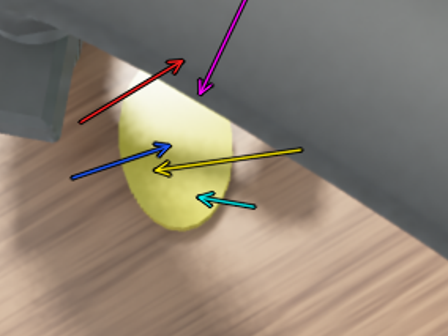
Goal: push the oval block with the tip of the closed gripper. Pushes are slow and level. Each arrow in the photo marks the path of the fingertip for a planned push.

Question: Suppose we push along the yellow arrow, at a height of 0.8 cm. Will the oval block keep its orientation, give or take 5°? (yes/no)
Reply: no

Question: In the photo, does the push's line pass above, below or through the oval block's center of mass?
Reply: Below it

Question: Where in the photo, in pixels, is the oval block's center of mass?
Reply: (176, 143)

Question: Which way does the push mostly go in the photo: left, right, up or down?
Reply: left

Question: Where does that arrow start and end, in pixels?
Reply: From (300, 149) to (156, 170)
